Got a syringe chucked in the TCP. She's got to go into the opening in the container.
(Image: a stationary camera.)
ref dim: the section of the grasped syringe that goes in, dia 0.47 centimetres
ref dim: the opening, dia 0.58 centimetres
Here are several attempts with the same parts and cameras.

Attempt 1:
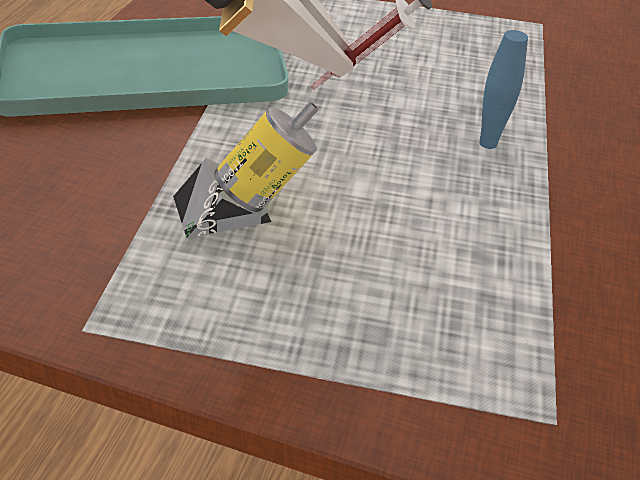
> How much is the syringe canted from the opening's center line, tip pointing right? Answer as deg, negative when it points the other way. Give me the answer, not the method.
-9

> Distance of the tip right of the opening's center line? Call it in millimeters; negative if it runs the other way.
-9.2

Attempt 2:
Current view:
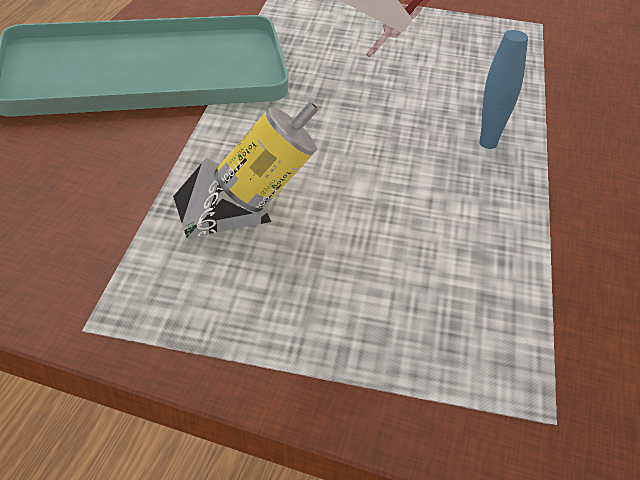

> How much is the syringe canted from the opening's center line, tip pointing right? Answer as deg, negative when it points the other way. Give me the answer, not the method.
0

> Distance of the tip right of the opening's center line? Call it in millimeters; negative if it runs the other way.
4.6

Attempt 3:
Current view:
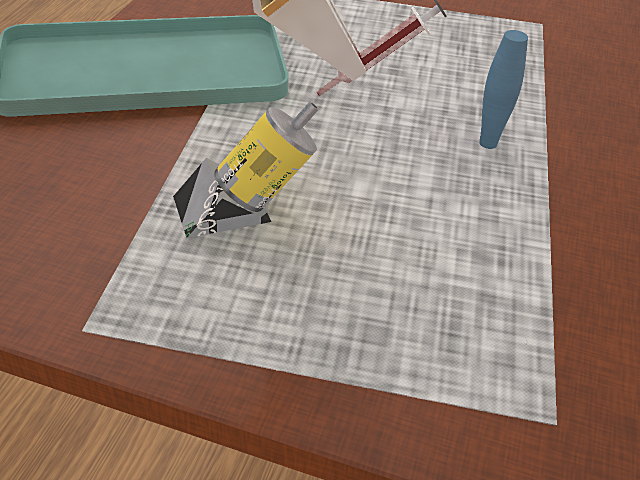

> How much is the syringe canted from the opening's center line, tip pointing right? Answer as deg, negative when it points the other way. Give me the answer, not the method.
-13

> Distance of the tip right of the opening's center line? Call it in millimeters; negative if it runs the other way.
-3.4

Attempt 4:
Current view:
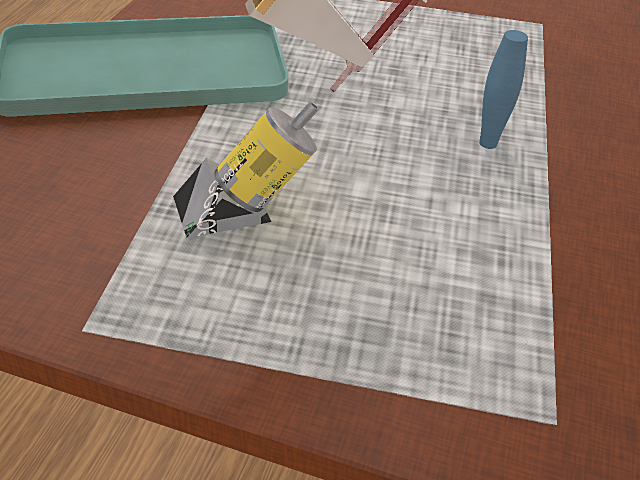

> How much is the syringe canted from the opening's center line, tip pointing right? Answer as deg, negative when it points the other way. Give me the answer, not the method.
2

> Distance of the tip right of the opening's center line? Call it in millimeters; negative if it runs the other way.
2.2

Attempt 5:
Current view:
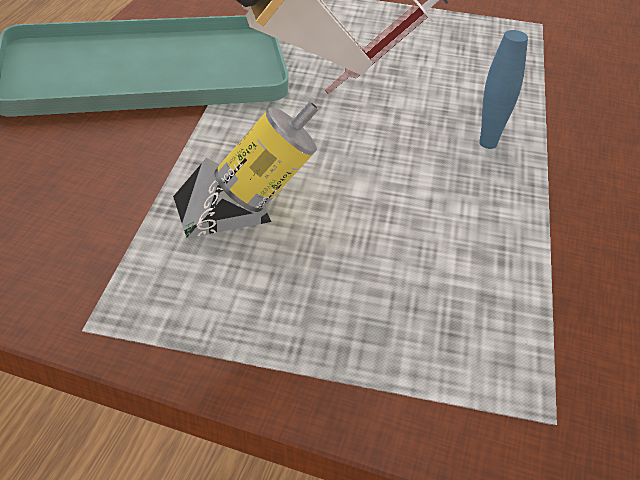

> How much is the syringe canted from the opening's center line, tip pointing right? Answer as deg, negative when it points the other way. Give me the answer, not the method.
-7

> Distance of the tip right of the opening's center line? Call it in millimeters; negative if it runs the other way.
0.2

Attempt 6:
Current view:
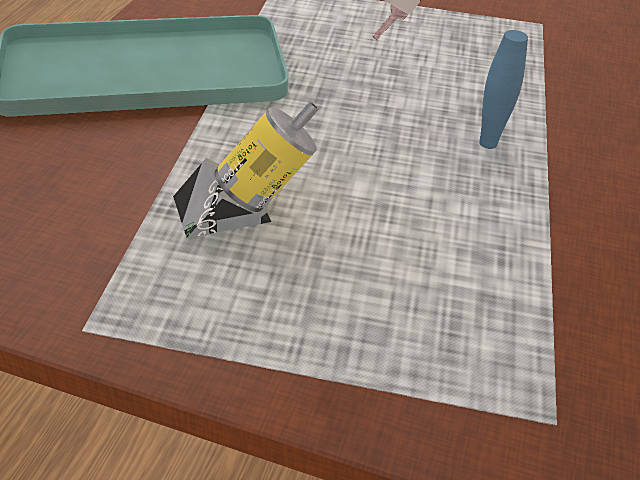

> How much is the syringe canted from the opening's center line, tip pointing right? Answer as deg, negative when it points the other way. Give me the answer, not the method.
0

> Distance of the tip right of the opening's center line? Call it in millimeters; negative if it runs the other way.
0.0

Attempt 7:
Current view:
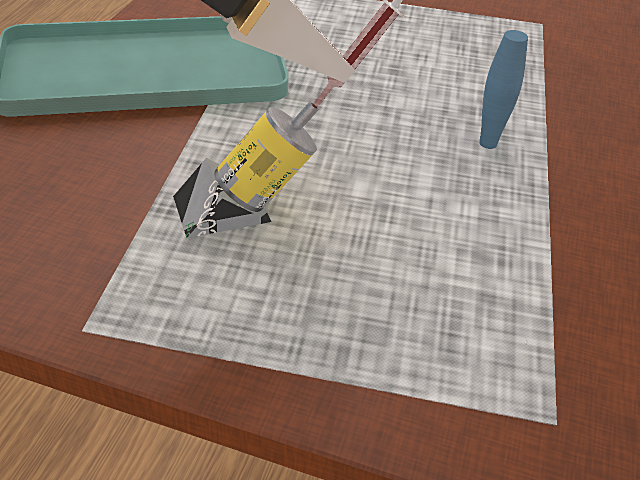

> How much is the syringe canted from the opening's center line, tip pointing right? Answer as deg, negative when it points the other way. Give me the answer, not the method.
4

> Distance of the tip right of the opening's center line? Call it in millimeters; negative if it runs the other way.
0.5

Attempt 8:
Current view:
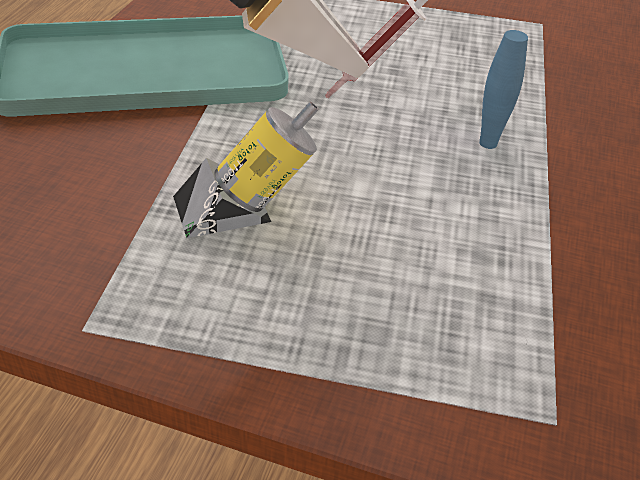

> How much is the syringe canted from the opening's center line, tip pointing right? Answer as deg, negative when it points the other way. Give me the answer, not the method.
-3

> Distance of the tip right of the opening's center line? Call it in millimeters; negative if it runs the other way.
2.4
